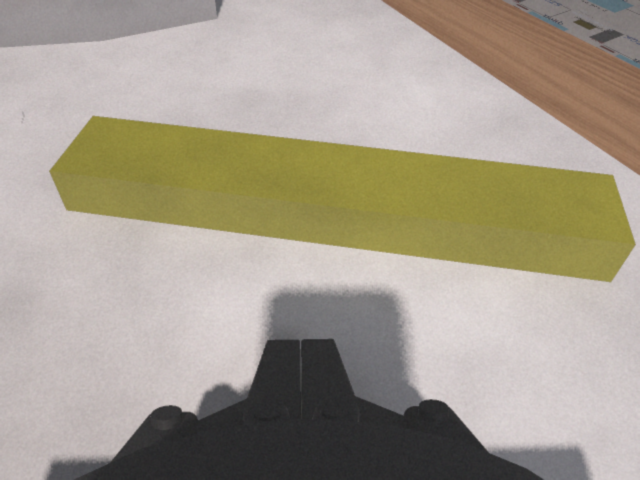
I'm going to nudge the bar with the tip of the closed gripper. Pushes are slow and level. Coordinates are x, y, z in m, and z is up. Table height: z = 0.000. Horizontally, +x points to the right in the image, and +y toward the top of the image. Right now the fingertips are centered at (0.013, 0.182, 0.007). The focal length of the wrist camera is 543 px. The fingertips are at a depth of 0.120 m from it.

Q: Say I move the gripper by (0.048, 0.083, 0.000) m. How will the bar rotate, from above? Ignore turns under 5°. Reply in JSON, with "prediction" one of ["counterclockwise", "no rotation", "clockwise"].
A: {"prediction": "counterclockwise"}

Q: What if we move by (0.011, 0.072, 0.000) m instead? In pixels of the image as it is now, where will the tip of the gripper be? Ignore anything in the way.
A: (340, 164)
